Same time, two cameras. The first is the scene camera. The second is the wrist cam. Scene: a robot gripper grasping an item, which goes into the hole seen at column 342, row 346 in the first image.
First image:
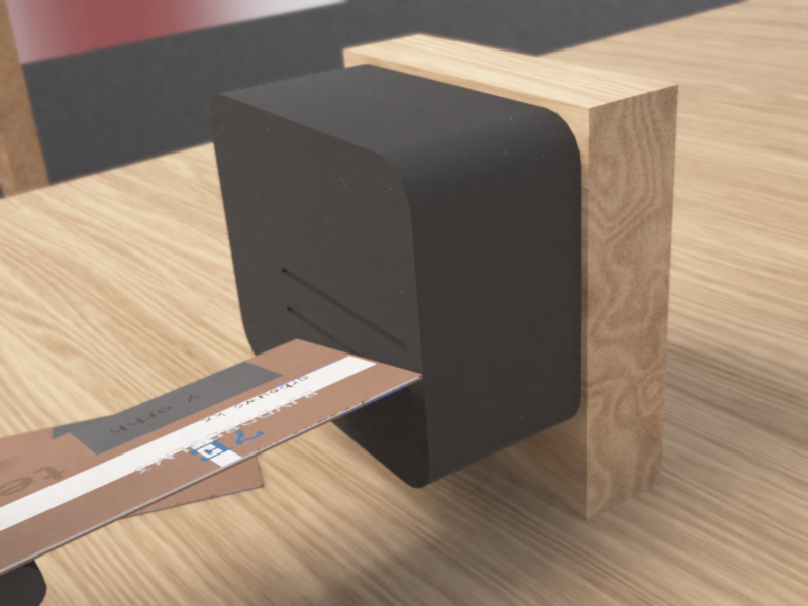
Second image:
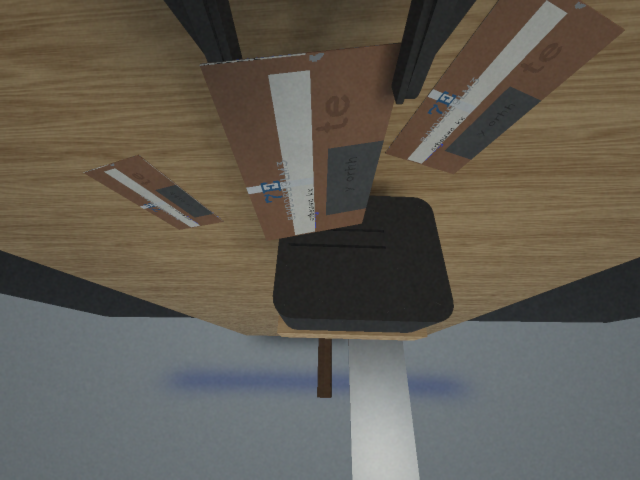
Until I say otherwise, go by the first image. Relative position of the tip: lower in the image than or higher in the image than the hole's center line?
lower
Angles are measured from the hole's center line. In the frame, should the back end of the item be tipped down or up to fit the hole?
up
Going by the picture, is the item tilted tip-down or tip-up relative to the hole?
tip-up
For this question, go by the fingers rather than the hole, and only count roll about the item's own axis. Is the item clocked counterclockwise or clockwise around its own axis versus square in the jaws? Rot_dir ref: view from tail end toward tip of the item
counterclockwise
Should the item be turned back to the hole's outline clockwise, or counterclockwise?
clockwise
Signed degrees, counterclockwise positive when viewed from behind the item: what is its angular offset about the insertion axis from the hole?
+13
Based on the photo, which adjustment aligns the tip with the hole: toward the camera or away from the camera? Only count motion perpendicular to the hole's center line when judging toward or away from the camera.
away
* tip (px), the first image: (353, 356)
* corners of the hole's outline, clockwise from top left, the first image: (288, 305), (407, 388), (408, 395), (289, 311)
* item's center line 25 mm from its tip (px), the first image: (250, 401)
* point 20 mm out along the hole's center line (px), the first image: (264, 375)
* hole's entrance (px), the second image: (336, 229)
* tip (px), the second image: (315, 231)
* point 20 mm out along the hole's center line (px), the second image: (340, 210)
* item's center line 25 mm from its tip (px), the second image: (314, 203)
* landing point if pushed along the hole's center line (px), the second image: (315, 235)
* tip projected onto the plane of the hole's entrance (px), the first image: (370, 350)
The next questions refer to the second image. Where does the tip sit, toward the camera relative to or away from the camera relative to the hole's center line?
toward
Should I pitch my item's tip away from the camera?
Yes.
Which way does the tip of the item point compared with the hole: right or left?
Right
